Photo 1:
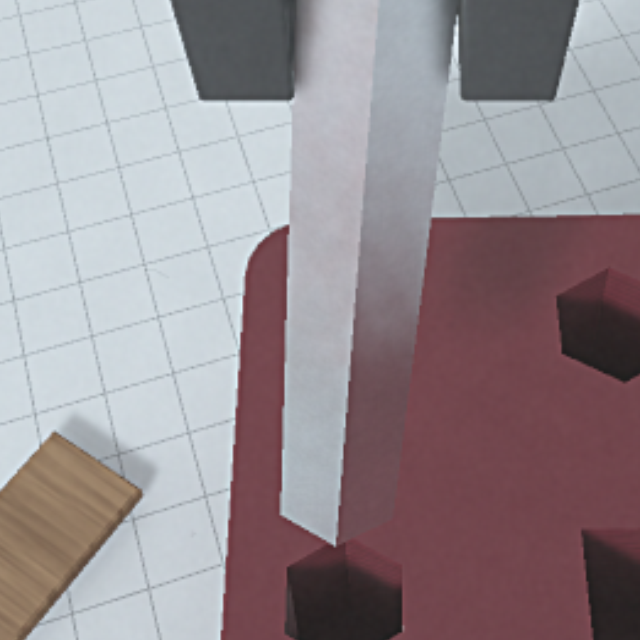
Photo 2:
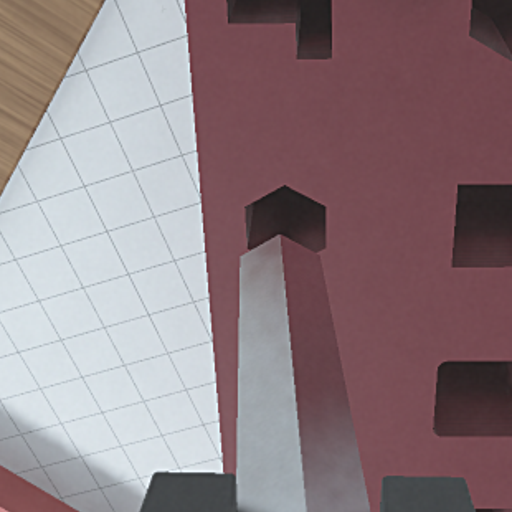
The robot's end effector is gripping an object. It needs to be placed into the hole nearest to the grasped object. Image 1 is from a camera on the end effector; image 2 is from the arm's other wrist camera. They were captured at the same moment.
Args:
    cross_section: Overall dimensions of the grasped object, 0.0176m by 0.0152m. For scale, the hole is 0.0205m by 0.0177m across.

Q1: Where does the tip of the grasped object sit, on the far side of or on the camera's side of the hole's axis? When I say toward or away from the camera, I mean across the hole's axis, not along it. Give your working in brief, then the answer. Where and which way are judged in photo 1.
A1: Photo 1: leading end at [337, 491], hole at [344, 598]
Photo 2: leading end at [280, 275], hole at [285, 227]
Let g be the gap along the axis, d the offset away from photo 1's camera, and s the offset to the right in photo 1
s ≈ 0.5 mm
In photo 1 it looks 14.1 mm out along the axis: 0.36 g + 0.93 d = 14.1
In photo 2 it looks 9.3 mm out along the axis: 0.44 g - 0.88 d - 0.18 s = 9.3
Solving: g = 29.1 mm, d = 3.9 mm
Answer: Far side

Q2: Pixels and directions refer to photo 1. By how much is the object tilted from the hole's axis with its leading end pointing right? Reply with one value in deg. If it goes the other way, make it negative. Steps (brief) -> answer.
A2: Leading end at [337, 491]
50 mm back along its center line: [356, 253]
If it were straight, that would be at [320, 296]
The difference has a component of 39.6 px right
At about 8.82 px/mm, that's 39.6 / 8.82 = 4.5 mm
Its tail end leans asin(4.5 / 50) = 5° that way, so its leading end points left
Answer: -5

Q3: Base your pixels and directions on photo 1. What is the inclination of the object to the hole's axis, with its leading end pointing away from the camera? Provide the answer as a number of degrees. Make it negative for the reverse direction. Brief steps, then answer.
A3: If it were straight, the object would be seen about 25° from end-on
It's seen about 32° from end-on
Its tail end leans 32 - 25 = 7° away from the camera, so its leading end points towards the camera
Answer: -7

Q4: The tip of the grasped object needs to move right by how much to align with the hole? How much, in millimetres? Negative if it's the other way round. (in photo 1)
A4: -0.5
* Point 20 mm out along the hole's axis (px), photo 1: [339, 545]
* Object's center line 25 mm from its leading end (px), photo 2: [285, 331]
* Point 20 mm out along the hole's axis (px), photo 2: [282, 271]
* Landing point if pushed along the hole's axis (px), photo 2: [285, 211]
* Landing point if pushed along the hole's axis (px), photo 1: [344, 573]

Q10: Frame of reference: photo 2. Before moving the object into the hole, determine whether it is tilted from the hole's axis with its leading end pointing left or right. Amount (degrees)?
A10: 4° left

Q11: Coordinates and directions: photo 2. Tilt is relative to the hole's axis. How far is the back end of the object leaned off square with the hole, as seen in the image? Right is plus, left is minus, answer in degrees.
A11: 4°
